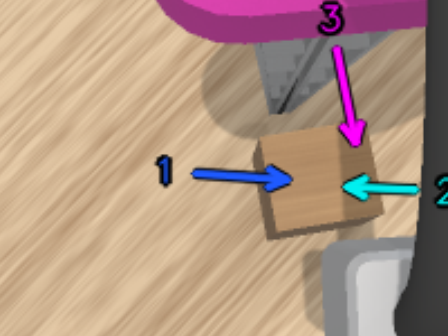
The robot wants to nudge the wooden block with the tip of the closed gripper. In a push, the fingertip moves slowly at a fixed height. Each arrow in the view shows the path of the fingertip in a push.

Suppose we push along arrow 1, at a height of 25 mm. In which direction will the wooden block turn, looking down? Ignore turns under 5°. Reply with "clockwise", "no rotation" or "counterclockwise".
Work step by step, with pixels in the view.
The push goes from (195, 173) to (286, 179).
In the view, it goes mostly right.
The center of mass is at (313, 183). Projected to the push's height, it's at (316, 180).
The push's line passes through the center of mass.
Pushing right, through the center of mass, slides it with almost no turn.
Answer: no rotation
